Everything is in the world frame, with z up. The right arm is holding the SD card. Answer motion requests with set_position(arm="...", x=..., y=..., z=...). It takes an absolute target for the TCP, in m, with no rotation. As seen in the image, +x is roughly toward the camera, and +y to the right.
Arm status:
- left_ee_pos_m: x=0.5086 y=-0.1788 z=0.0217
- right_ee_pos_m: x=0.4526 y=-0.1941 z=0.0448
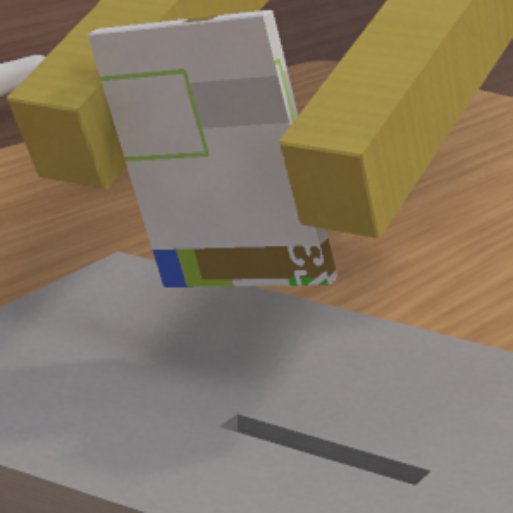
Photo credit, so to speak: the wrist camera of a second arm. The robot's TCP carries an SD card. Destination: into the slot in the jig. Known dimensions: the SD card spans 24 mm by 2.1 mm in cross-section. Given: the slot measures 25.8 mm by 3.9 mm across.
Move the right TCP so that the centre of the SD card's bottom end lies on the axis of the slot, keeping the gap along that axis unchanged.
set_position(arm="right", x=0.4722, y=-0.1846, z=0.0448)
